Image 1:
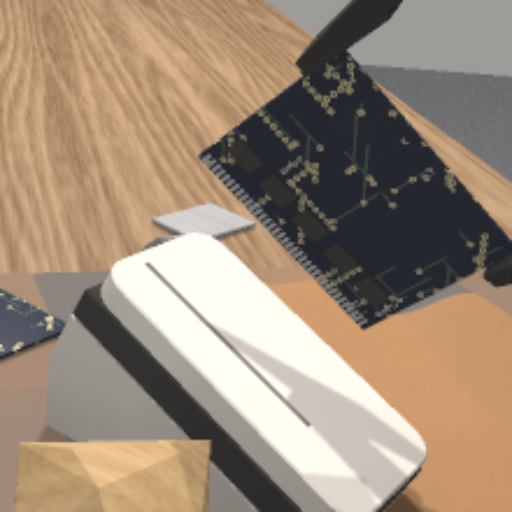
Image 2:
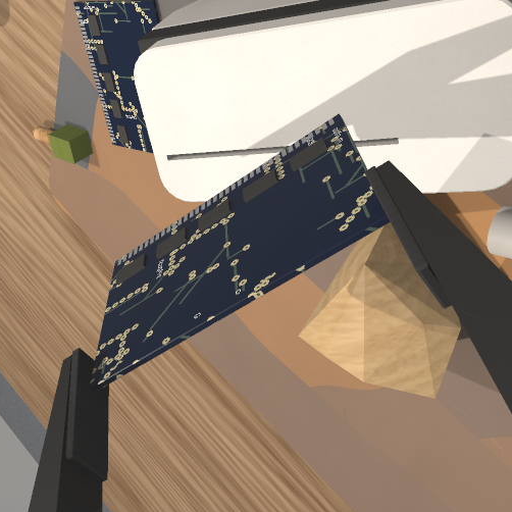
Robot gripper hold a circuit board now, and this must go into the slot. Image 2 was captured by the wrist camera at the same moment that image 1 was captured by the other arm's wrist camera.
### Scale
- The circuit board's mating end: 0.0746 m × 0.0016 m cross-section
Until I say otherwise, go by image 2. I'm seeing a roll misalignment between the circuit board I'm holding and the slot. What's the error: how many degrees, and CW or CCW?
24° CCW
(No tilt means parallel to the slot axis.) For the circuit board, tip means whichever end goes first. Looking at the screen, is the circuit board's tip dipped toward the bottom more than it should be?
Yes
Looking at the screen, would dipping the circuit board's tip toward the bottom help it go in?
No
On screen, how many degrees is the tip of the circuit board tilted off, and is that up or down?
6°, down
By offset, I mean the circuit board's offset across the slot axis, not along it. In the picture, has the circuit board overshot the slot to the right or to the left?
It has overshot to the left.
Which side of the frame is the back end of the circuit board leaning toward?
Right
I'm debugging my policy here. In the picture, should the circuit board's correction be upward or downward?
Downward
